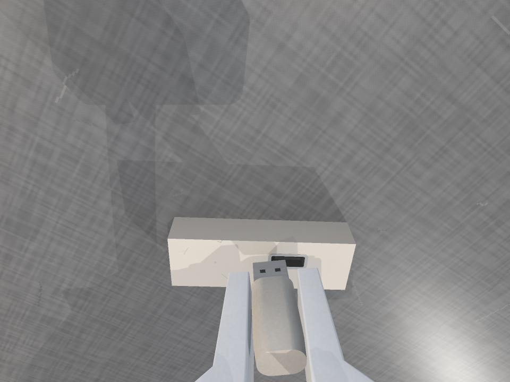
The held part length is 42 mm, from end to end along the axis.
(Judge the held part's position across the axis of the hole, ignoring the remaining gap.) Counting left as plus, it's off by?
6.9 mm

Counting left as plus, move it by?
-6.9 mm

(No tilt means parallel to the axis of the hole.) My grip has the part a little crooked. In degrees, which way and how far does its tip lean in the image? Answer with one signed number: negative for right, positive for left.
2°

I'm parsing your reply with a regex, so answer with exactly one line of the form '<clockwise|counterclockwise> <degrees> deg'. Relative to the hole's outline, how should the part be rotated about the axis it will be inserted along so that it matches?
clockwise 7 deg

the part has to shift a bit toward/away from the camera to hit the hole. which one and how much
away, 1.2 mm

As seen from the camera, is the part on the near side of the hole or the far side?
near

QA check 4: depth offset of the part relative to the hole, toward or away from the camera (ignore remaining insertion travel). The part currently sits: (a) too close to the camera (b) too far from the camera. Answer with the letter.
a

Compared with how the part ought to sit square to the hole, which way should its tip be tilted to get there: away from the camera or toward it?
Toward it

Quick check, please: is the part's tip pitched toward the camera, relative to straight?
No

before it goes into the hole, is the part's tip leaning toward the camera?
no
